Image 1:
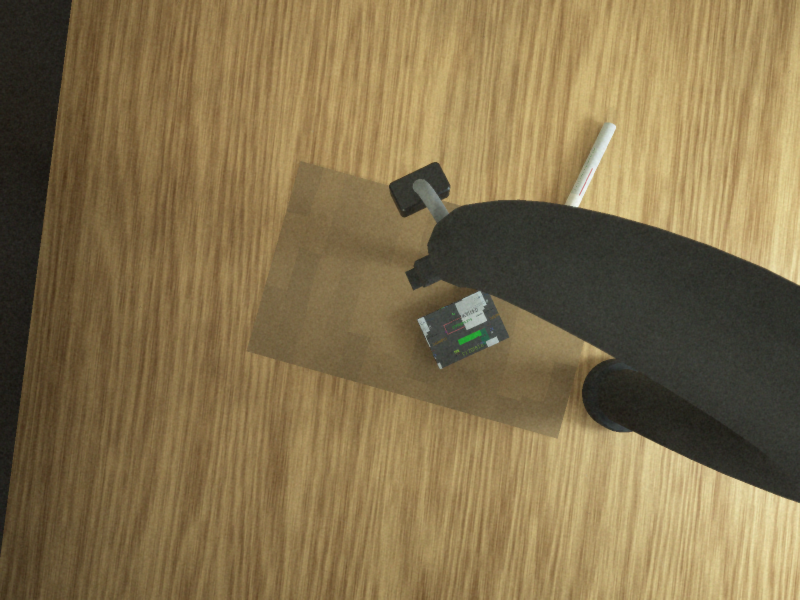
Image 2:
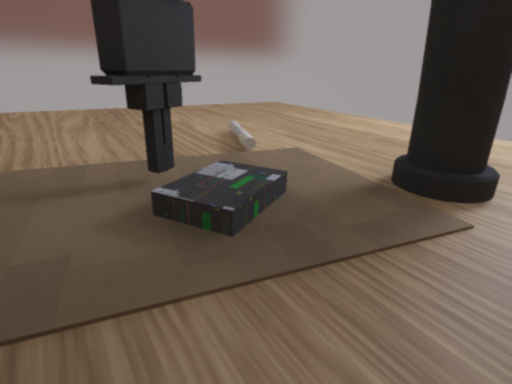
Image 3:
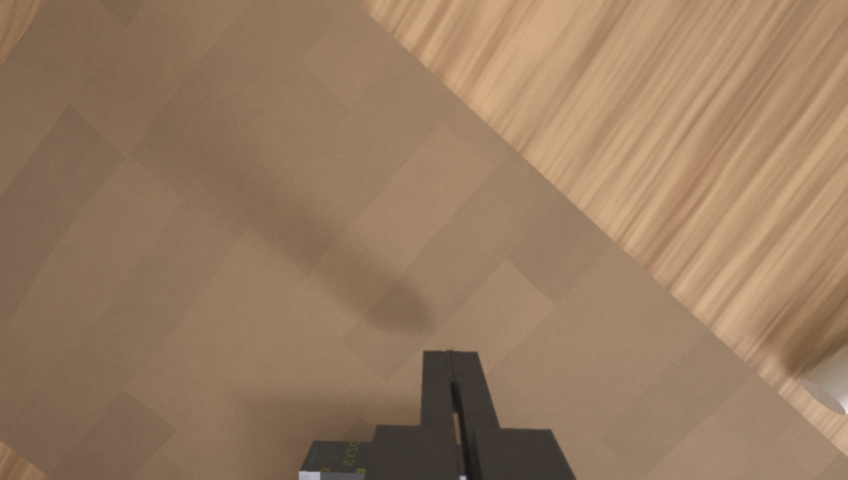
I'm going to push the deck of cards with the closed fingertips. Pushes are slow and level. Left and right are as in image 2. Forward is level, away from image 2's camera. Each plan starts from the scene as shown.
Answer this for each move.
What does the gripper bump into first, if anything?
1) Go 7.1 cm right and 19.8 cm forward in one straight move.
The marker
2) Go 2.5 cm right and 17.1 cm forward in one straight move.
Nothing
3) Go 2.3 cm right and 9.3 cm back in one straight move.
The deck of cards
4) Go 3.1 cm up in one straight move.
Nothing
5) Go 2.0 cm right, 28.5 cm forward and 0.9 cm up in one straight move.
Nothing
